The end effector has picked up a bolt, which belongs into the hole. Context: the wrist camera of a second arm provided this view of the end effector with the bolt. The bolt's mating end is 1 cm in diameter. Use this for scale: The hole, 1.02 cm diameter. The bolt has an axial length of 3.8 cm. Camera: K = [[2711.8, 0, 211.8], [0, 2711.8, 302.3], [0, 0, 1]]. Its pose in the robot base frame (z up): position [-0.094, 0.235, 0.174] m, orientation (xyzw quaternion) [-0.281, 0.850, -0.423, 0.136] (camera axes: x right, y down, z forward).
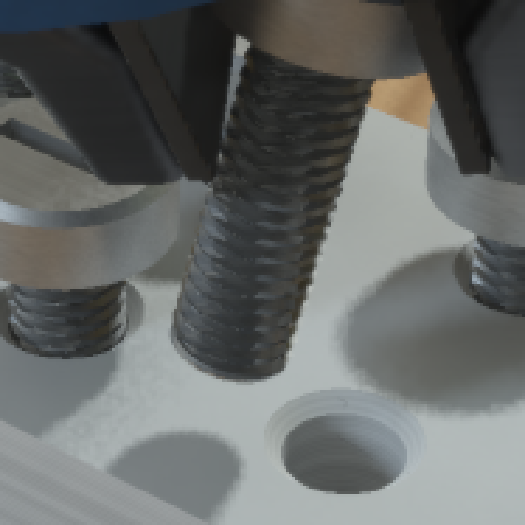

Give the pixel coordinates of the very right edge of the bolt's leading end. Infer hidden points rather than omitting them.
[287, 359]

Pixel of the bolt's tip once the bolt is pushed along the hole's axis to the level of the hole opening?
[227, 426]

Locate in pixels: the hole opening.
[344, 440]

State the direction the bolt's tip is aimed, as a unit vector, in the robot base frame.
[0.16, 0.16, -0.97]

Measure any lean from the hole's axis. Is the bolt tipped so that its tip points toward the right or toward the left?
Its tip points toward the left.

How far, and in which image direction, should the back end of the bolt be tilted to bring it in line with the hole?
13° to the left

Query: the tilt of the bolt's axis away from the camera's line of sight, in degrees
55

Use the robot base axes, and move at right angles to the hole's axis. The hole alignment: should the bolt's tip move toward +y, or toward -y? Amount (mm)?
4.2 mm -y

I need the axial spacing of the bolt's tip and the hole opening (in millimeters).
8.2

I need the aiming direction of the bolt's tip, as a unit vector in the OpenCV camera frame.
[-0.23, 0.80, 0.56]

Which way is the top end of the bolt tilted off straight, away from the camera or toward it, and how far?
Away from the camera, 3 degrees

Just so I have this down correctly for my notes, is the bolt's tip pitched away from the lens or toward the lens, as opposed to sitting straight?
Toward

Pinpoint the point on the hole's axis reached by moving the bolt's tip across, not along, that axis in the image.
[348, 360]

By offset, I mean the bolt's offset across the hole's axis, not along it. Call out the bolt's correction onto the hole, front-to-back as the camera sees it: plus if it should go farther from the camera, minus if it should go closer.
-1.3 mm

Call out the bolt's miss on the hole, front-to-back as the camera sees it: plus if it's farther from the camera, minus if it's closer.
+1.3 mm

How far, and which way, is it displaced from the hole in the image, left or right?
9.4 mm left

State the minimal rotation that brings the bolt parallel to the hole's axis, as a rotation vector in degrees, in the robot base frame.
[-9, 9, 0]

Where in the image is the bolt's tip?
[228, 347]

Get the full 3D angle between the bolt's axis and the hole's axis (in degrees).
13
